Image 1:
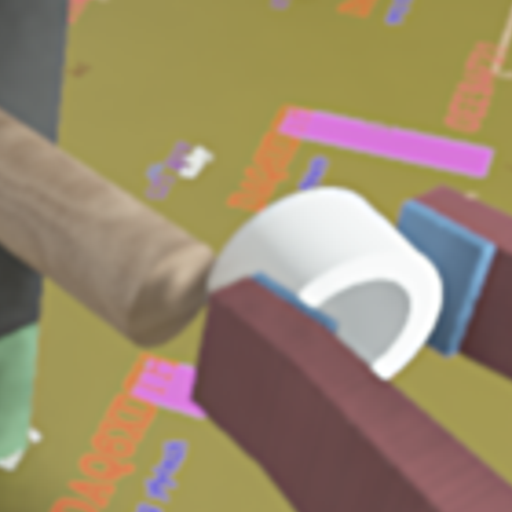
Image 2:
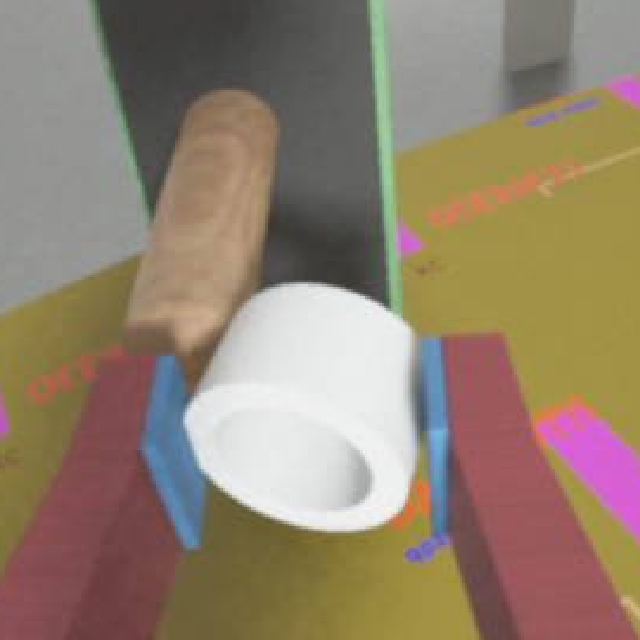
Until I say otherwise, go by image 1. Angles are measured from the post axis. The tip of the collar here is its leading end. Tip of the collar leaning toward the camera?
No
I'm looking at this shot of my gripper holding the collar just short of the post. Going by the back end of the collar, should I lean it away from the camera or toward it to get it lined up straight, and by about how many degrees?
Away from the camera, 11°
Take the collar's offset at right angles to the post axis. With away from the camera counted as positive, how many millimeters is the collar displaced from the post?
17.8 mm
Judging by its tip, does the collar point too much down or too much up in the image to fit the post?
up
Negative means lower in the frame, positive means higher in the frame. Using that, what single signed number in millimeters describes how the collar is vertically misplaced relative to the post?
+15.3 mm
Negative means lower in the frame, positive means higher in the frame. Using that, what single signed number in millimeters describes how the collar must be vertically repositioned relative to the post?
-15.3 mm
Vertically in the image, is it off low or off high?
High
